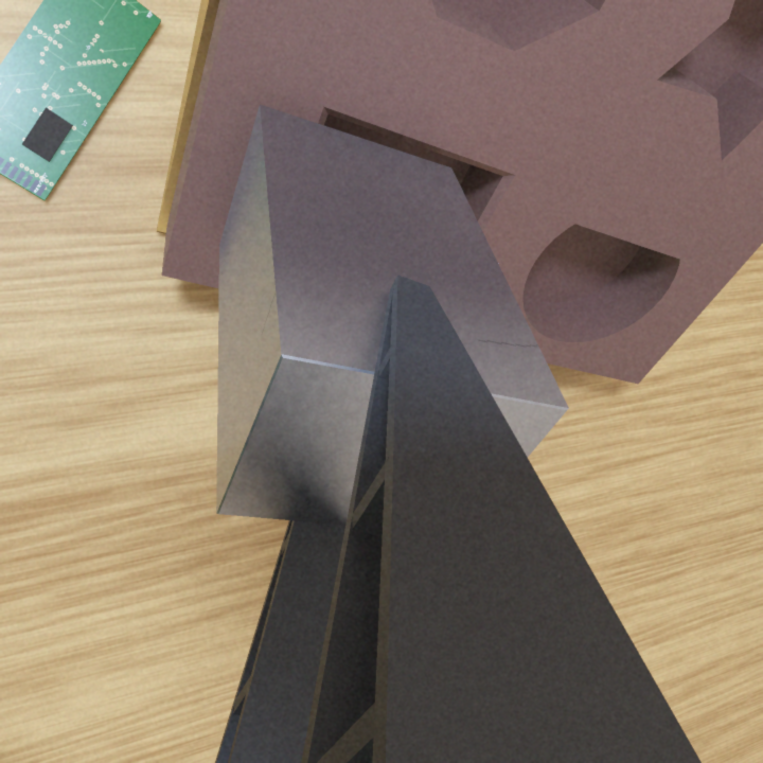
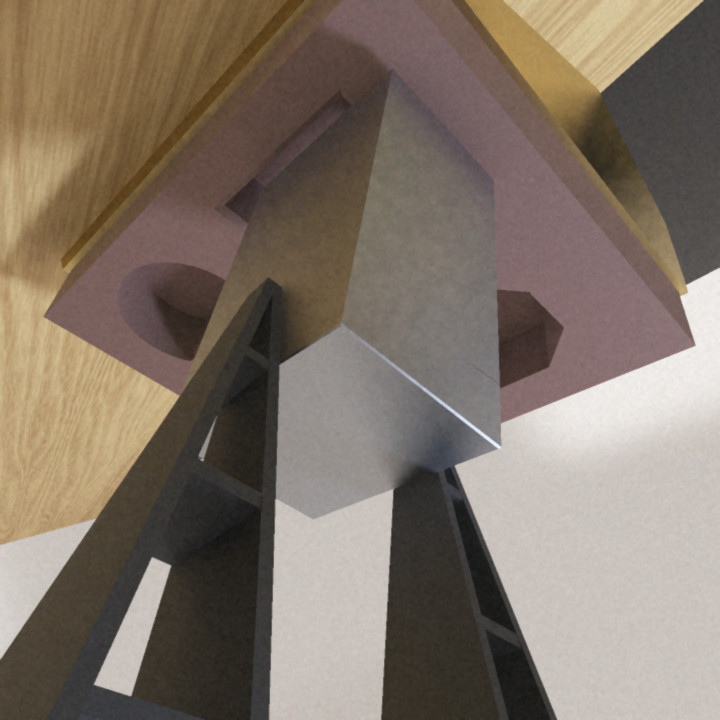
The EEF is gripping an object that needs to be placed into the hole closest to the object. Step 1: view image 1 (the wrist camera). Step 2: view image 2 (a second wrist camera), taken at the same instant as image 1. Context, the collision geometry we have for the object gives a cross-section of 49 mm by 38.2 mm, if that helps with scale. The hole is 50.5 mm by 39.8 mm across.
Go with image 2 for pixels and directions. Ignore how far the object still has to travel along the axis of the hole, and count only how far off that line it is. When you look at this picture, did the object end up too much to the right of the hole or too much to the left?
right
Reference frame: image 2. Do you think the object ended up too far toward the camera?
Yes
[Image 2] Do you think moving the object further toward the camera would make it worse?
Yes
